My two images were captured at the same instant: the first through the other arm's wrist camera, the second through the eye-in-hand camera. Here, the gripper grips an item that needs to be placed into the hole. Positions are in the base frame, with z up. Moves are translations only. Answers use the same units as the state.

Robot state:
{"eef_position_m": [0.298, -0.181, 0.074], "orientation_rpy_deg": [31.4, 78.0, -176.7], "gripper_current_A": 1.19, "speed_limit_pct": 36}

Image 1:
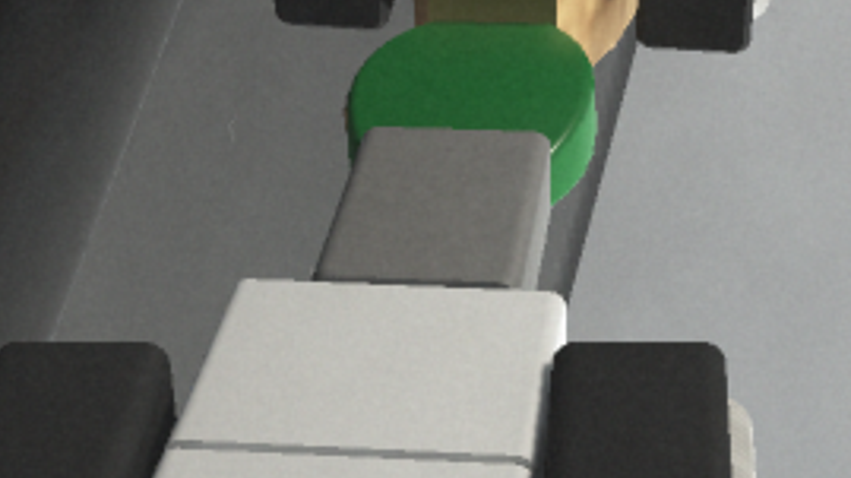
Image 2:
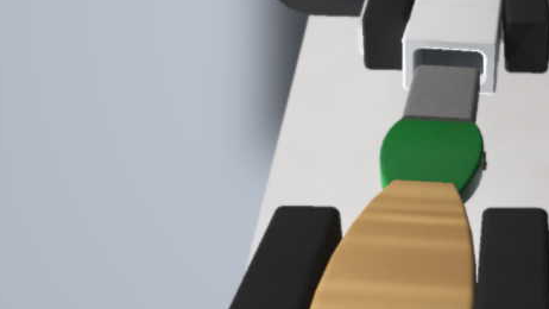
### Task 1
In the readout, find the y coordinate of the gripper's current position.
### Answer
-0.181
